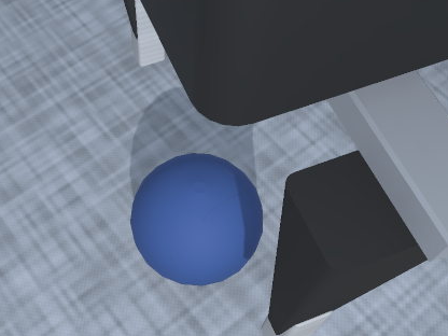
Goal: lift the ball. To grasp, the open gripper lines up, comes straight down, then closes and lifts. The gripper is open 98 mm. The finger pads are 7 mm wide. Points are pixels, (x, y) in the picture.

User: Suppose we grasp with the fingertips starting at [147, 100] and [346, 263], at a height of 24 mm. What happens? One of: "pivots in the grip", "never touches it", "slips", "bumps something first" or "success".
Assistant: slips
